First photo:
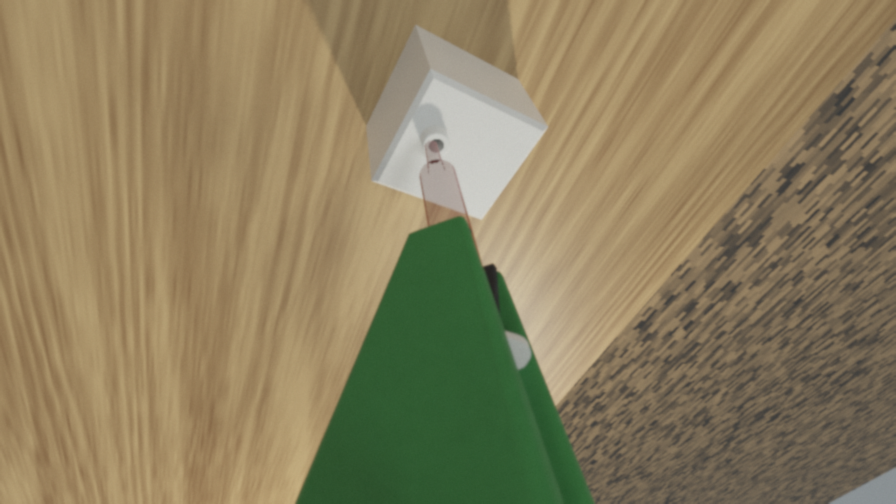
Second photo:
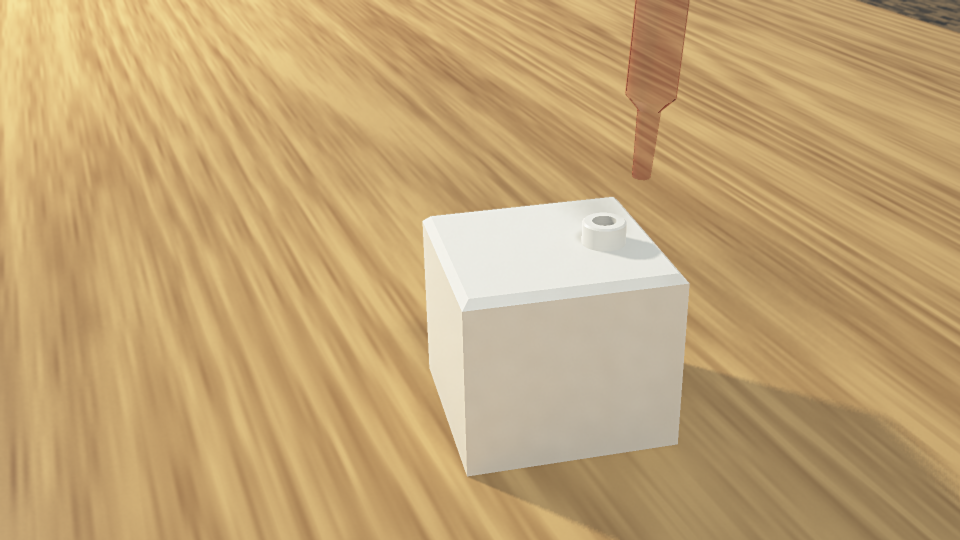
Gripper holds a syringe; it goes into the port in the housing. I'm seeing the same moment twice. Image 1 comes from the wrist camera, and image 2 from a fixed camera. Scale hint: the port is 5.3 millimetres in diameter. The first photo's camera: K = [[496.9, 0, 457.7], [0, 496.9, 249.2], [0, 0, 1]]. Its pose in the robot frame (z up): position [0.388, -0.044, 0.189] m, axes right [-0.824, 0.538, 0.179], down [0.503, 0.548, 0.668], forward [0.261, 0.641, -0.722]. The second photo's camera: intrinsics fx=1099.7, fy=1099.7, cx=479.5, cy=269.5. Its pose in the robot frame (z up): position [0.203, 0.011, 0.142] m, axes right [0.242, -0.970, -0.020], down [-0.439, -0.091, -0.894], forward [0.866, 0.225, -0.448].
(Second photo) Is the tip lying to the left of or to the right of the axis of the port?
right
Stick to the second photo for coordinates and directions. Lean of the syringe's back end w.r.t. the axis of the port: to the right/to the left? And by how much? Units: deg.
right, 4°
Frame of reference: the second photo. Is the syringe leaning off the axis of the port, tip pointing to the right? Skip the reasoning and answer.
no
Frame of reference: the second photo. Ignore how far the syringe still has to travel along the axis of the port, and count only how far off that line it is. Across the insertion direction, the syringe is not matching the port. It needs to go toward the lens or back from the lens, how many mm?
Back from the lens, 2 mm.
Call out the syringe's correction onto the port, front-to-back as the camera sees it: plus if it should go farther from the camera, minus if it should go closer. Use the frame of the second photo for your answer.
+2 mm
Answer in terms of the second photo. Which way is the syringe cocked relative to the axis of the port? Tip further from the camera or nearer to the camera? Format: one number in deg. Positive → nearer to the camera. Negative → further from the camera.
-1
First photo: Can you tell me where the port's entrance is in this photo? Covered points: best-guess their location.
[436, 145]
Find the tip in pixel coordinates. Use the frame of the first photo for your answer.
[430, 146]
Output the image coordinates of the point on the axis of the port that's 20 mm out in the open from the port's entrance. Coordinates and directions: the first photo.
[446, 179]
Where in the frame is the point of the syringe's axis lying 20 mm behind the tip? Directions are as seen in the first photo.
[438, 180]
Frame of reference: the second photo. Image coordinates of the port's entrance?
[604, 220]
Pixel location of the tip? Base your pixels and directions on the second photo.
[641, 176]
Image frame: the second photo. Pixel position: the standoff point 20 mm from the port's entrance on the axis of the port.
[607, 132]
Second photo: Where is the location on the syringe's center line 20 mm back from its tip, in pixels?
[652, 84]
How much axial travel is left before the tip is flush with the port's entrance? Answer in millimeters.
11 mm
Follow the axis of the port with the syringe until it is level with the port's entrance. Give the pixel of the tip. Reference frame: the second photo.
[638, 225]
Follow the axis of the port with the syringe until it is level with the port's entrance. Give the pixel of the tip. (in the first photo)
[426, 127]
